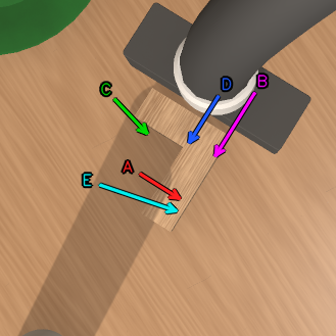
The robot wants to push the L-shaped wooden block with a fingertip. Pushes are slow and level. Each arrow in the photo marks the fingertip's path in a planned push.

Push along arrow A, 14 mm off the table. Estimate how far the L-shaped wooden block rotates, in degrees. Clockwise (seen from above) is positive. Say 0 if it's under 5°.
-26
